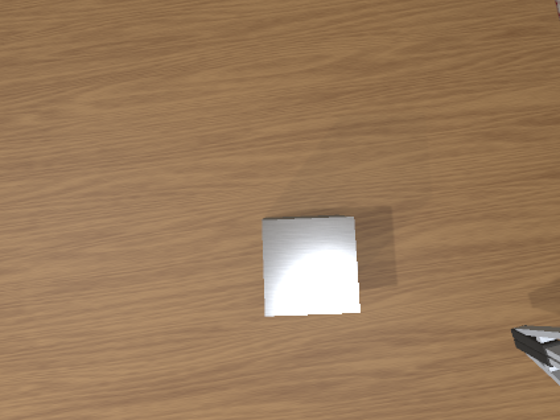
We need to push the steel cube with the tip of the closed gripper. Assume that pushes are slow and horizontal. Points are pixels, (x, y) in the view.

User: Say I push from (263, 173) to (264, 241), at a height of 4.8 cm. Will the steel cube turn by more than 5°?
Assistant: Yes.
